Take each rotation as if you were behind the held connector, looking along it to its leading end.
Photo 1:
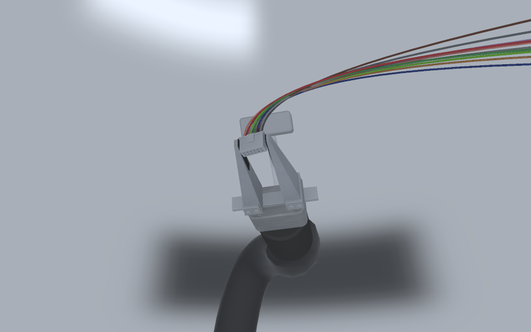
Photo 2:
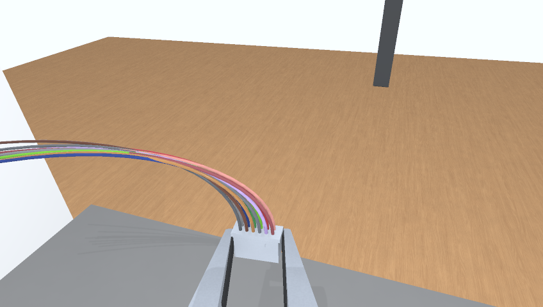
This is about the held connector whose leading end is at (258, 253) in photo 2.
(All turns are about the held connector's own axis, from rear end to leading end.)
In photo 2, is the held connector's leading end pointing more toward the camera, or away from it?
Away

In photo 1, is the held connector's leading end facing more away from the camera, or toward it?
Toward

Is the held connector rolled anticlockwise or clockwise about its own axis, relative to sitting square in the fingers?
Clockwise

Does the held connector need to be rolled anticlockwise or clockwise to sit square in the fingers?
Anticlockwise
